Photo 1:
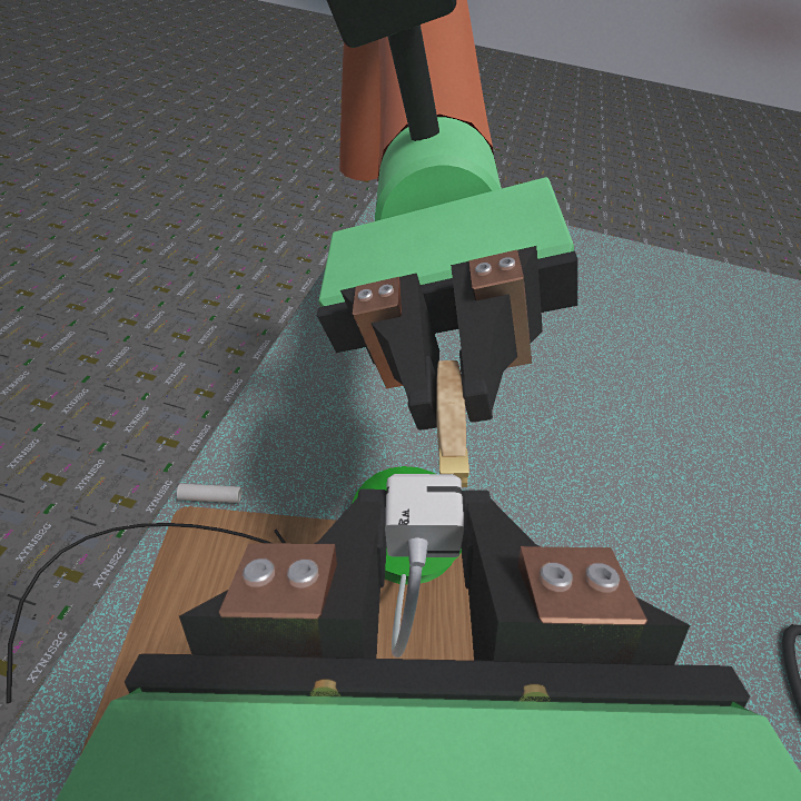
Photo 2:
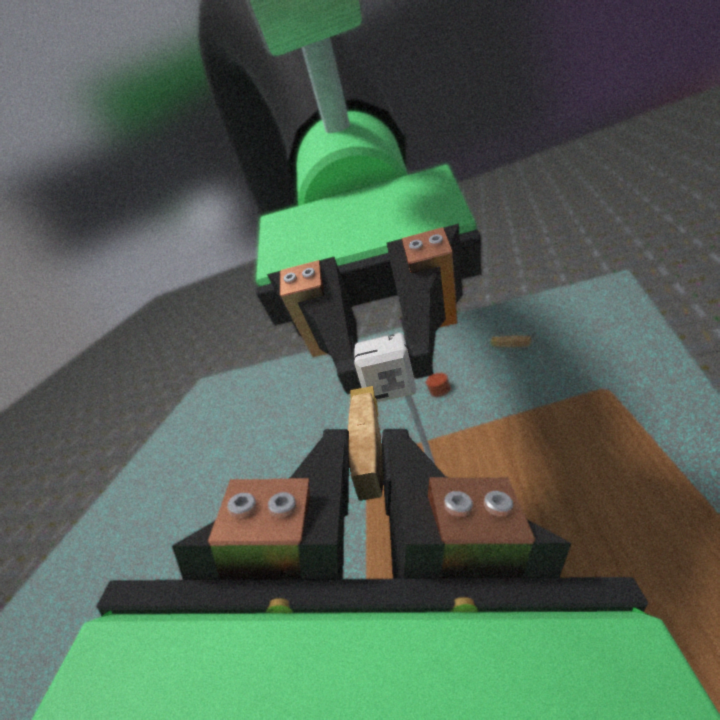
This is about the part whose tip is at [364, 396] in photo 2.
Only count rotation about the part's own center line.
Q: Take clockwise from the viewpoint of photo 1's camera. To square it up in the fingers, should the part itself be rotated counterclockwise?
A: yes
